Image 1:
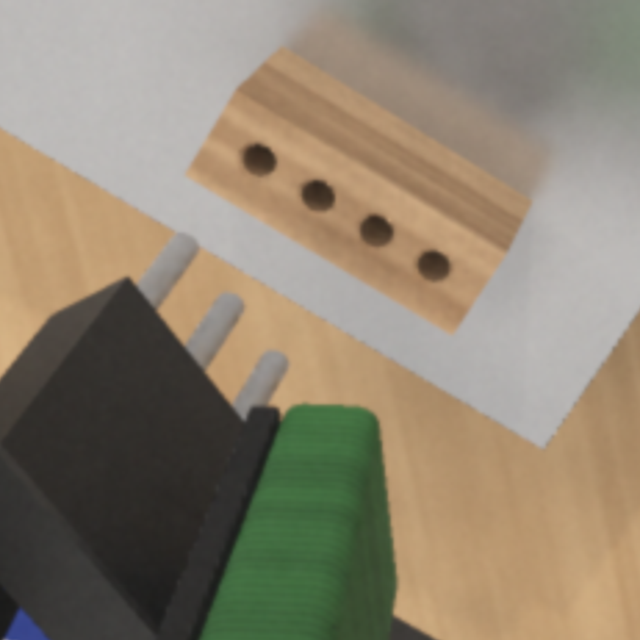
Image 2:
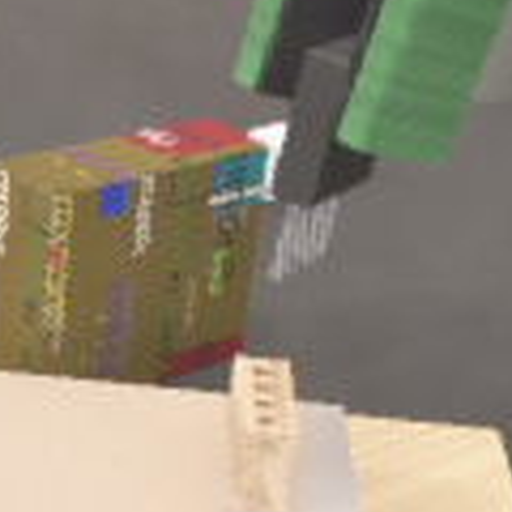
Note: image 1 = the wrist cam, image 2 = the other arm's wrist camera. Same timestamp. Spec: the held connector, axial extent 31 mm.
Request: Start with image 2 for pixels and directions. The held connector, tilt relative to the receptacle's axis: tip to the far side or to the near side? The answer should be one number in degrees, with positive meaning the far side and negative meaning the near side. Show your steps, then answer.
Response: Tip at (298, 266)
10 mm back along its center line: (317, 198)
If it were straight, that would be at (308, 198)
The difference has a component of 1.3 px to the far side
At about 2.61 px/mm, that's 1.3 / 2.61 = 0.5 mm
Its tail end leans asin(0.5 / 10) = 3° that way, so its tip points to the near side
Final answer: -3
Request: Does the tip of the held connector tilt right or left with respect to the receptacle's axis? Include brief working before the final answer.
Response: Tip at (298, 266)
10 mm back along its center line: (317, 198)
If it were straight, that would be at (308, 198)
The difference has a component of 8.4 px right
At about 7.4 px/mm, that's 8.4 / 7.4 = 1.1 mm
Its tail end leans asin(1.1 / 10) = 6° that way, so its tip points left
Final answer: Left
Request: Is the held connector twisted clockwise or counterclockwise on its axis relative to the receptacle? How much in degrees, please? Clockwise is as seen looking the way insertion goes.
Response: 27 degrees clockwise
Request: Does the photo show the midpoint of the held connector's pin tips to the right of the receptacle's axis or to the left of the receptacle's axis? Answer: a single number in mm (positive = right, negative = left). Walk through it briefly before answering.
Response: Tip at (298, 266), receptacle at (264, 394)
Gap along the axis ≈ 20.3 mm
Pushed straight in, it lands at (278, 397)
Its miss has a component of 14.3 px right
Scale that way ≈ 6.99 px/mm
Offset = 14.3 / 6.99 = 2.0 mm
Final answer: 2.0
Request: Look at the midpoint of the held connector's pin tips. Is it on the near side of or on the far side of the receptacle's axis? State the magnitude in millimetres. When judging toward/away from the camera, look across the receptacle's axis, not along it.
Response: 0.3 mm to the near side
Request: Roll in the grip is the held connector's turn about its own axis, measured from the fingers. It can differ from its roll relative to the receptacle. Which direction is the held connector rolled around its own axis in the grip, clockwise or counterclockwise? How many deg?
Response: 31 degrees counterclockwise
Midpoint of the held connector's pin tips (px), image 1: (252, 334)
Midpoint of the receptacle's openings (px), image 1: (346, 215)
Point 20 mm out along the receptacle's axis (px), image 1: (273, 313)
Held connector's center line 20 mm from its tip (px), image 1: (150, 497)
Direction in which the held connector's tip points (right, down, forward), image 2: [-0.23, 0.86, 0.46]
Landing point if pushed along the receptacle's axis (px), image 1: (328, 232)
